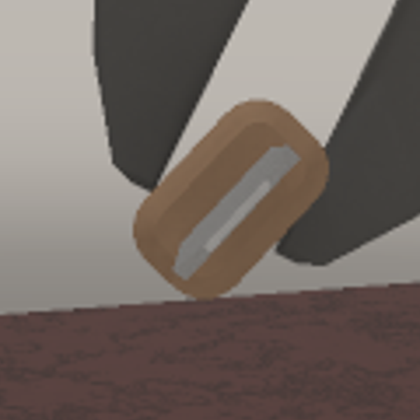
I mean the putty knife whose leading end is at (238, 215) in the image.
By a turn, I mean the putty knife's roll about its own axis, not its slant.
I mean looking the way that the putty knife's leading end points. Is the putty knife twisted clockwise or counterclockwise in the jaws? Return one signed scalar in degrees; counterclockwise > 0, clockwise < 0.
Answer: 17
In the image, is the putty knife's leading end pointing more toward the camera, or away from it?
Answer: toward
